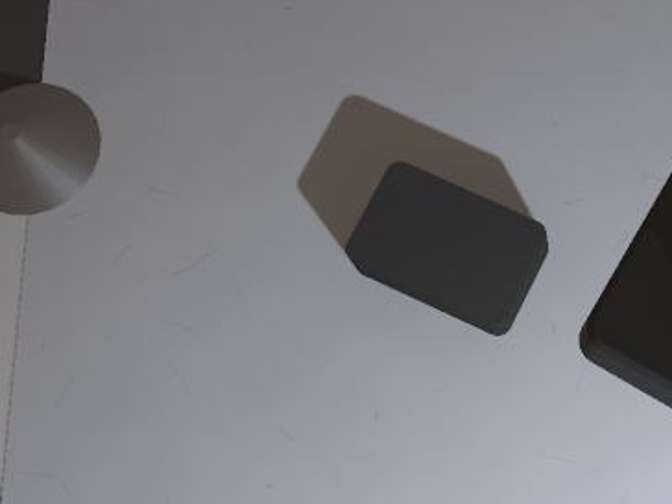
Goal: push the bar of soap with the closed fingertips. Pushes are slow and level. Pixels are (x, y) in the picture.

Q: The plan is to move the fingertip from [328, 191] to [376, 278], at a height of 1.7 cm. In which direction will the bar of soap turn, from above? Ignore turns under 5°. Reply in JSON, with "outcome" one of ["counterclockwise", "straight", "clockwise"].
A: {"outcome": "counterclockwise"}
